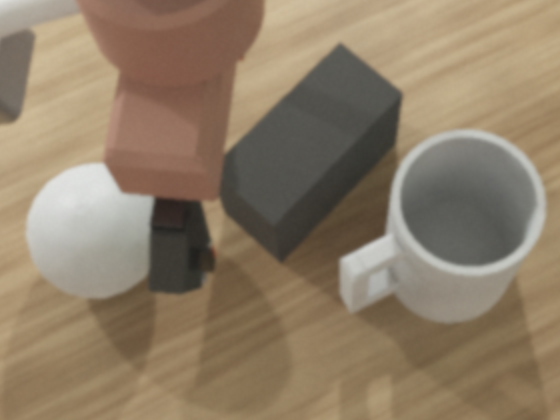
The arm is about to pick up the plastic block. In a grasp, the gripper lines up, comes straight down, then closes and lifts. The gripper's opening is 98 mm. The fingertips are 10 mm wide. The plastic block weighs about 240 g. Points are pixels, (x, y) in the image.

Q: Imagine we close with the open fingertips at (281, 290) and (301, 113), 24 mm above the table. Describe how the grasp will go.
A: A finger hits the plastic block on the way in.
